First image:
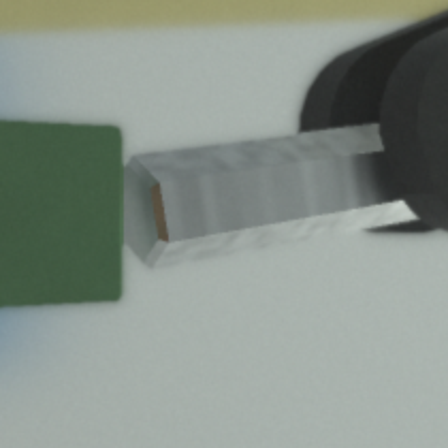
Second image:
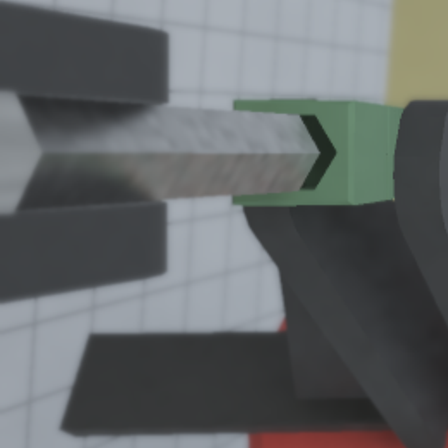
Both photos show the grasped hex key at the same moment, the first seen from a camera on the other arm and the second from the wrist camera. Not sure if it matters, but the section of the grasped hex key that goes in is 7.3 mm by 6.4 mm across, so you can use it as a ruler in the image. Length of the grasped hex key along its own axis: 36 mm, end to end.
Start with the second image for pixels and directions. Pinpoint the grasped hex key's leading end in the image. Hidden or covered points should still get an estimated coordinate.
(280, 153)
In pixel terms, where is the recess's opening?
(291, 152)
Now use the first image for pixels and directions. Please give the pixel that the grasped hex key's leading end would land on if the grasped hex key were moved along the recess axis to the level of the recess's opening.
(93, 213)
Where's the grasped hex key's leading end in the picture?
(134, 213)
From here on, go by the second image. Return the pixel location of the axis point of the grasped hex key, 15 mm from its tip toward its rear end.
(156, 152)
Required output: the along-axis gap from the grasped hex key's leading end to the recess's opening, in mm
2.4 mm
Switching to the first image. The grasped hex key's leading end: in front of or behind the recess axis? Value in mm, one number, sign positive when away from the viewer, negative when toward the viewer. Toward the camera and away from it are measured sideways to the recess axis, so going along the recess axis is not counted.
-0.1
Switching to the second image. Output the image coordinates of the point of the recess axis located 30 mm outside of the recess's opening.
(78, 152)
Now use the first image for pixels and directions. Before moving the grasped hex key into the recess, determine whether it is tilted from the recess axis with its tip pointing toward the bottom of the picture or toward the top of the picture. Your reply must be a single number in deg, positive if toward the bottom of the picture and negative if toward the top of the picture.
+9
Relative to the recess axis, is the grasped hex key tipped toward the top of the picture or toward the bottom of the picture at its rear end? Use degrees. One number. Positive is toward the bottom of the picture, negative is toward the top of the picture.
-9
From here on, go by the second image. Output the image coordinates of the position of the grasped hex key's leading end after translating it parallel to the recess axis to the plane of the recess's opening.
(292, 153)
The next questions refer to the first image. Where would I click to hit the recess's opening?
(93, 213)
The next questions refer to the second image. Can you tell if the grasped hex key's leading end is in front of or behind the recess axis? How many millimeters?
0.0 mm
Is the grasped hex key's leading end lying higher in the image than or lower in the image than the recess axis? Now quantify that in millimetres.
lower, 0.1 mm
